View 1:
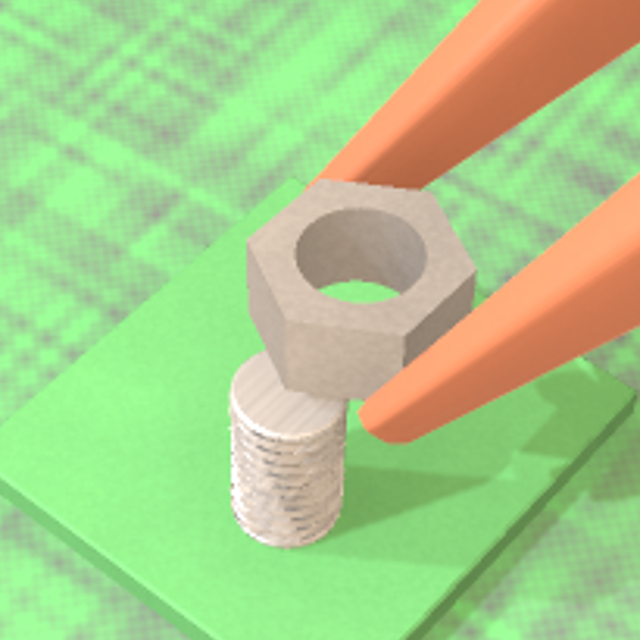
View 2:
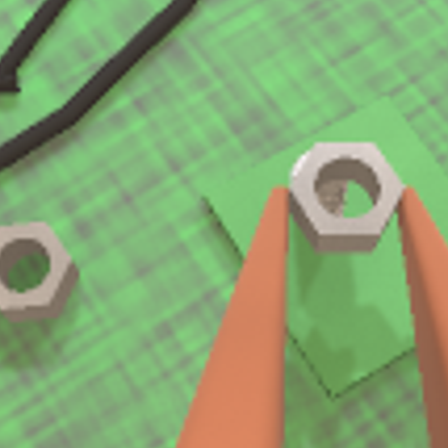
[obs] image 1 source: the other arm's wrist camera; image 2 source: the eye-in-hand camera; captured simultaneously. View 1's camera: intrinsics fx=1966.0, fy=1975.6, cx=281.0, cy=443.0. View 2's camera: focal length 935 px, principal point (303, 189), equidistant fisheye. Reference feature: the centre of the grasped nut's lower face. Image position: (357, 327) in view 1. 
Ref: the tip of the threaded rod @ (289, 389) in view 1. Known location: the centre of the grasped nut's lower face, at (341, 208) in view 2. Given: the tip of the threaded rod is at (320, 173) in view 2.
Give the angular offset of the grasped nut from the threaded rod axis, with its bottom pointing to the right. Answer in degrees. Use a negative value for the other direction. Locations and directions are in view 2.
-3

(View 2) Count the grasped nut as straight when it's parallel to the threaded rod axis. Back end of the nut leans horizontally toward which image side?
Right

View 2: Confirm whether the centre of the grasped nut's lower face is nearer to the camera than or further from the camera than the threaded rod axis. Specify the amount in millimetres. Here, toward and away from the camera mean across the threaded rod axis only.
8 mm nearer

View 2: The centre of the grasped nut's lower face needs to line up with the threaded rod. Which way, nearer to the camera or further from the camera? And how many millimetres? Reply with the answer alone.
8 mm further

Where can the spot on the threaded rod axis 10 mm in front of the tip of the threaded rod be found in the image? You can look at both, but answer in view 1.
(291, 323)

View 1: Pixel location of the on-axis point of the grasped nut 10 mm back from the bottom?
(361, 255)

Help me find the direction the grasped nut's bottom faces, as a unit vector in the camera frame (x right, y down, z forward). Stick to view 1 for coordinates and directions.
[0.00, 0.63, 0.77]

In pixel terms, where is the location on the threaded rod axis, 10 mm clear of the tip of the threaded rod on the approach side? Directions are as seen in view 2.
(322, 151)

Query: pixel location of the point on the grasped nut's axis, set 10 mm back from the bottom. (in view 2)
(347, 187)

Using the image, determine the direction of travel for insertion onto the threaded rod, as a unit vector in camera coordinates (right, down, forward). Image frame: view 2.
[-0.02, 0.41, 0.91]

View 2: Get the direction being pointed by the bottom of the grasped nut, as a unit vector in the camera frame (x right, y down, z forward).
[-0.07, 0.41, 0.91]

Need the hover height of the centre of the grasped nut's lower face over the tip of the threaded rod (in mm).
2

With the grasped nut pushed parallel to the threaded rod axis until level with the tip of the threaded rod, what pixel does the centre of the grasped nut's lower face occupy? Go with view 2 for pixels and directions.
(341, 211)

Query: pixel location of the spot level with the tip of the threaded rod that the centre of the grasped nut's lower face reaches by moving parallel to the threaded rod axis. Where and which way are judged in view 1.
(356, 338)

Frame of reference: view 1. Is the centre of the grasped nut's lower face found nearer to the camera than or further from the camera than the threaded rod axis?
Further

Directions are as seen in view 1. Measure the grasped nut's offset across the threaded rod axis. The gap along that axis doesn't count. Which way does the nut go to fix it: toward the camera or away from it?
Toward the camera, 7 mm.

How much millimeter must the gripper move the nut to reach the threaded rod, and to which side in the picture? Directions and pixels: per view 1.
6 mm to the left

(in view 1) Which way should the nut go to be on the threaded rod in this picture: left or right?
left
